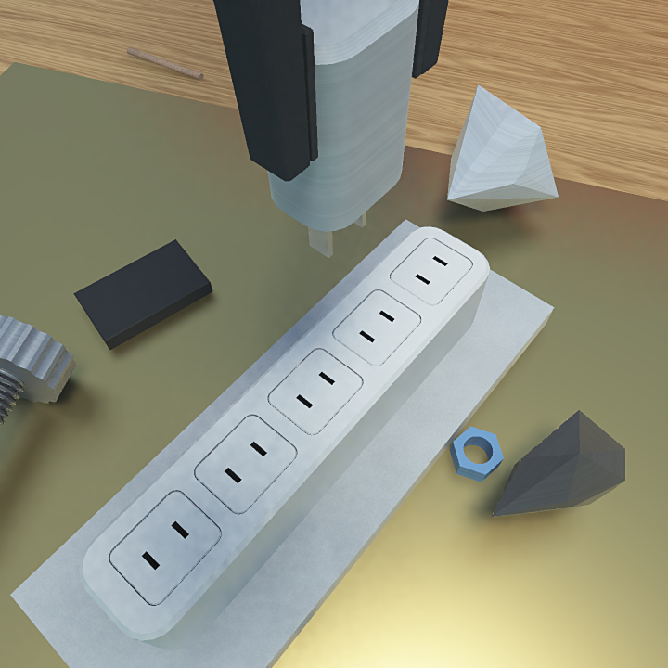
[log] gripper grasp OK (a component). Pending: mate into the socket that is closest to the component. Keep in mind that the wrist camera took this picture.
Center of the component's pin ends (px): (337, 235)
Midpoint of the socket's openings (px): (315, 389)
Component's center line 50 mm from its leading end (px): (334, 49)
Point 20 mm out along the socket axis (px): (313, 363)
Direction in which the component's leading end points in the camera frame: [0.02, 0.53, 0.85]
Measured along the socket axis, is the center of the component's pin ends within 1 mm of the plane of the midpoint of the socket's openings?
No
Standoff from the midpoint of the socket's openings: 89 mm
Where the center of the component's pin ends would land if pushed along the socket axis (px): (340, 394)
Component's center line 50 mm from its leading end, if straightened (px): (335, 48)
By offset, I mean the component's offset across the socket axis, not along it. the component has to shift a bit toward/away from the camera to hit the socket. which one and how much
away, 3 mm
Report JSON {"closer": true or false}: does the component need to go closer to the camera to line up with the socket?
{"closer": false}
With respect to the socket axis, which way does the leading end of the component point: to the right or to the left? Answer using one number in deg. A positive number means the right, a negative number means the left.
0
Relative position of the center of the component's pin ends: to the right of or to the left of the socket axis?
Right
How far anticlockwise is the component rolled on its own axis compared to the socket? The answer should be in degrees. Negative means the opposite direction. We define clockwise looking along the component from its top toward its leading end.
0
